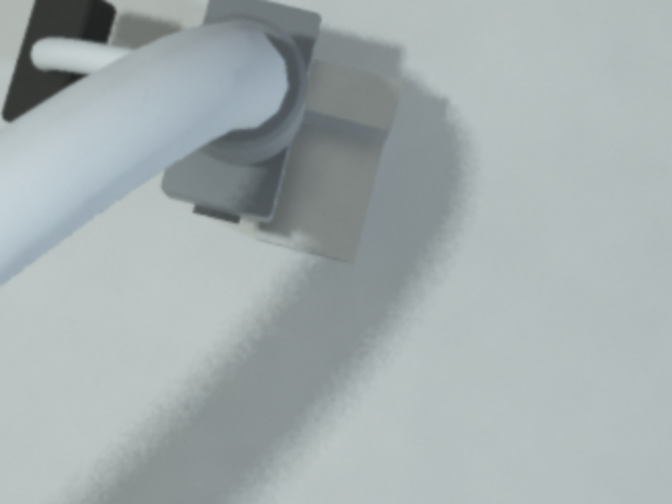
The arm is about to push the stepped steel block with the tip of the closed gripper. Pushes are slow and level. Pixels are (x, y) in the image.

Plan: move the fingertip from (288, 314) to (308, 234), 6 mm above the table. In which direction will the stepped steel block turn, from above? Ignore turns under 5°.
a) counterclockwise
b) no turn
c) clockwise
b
